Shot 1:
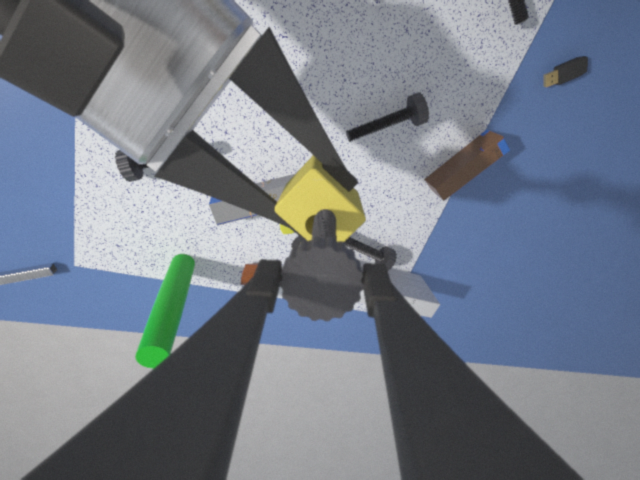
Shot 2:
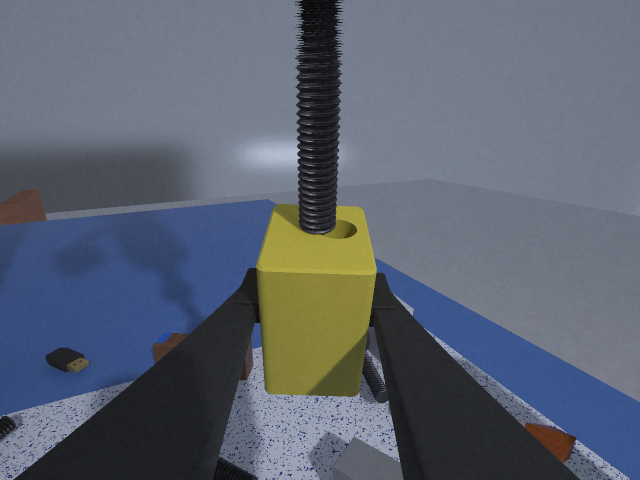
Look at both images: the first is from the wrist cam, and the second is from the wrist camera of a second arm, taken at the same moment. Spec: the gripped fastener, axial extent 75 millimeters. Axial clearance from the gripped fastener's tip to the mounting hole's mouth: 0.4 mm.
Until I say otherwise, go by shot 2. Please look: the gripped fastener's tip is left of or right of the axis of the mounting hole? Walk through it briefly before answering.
Leading end at (317, 225), mounting hole at (336, 228)
Gap along the axis ≈ 0.4 mm
Pushed straight in, it lands at (317, 226)
Its miss has a component of 19.4 px left
Scale that way ≈ 3.14 px/mm
Offset = 19.4 / 3.14 = 6.2 mm
Answer: left
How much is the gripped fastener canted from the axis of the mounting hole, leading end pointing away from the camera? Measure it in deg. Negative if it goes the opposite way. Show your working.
If it were straight, the gripped fastener would be seen about 62° from end-on
It's seen about 60° from end-on
Its back end leans 62 - 60 = 2° towards the camera, so its leading end points away from the camera
Answer: 2
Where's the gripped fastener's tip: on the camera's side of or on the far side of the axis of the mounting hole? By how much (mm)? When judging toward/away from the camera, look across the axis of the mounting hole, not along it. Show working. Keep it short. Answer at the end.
Shot 2: leading end at (317, 225), mounting hole at (336, 228)
Shot 1: leading end at (325, 219), mounting hole at (316, 225)
Let g be the gap along the axis, d the offset away from shot 2's camera, and s the offset to the right in shot 2
s ≈ -6.2 mm
In shot 2 it looks 0.5 mm out along the axis: 0.88 g + 0.48 d + 0.02 s = 0.5
In shot 1 it looks 4.4 mm across the axis (right is positive): 0.76 d - 0.65 s = 4.4
Solving: g = 0.4 mm, d = 0.5 mm
Answer: far side, 0.5 mm
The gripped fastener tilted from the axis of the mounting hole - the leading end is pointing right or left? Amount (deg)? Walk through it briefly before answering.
Leading end at (317, 225)
50 mm back along its center line: (319, 46)
If it were straight, that would be at (323, 46)
The difference has a component of 4.4 px left
At about 4.11 px/mm, that's 4.4 / 4.11 = 1.1 mm
Its back end leans asin(1.1 / 50) = 1° that way, so its leading end points right
Answer: right, 1 degree
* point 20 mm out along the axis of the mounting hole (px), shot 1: (315, 239)
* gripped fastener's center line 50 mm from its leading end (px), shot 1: (323, 255)
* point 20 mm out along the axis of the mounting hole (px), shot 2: (340, 167)
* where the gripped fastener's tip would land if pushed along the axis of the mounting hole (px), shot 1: (325, 218)
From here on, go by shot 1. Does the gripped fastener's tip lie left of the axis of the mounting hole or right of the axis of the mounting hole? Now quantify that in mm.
right, 4.5 mm
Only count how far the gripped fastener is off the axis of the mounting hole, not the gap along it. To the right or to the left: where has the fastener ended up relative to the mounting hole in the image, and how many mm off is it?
To the right, 4.5 mm
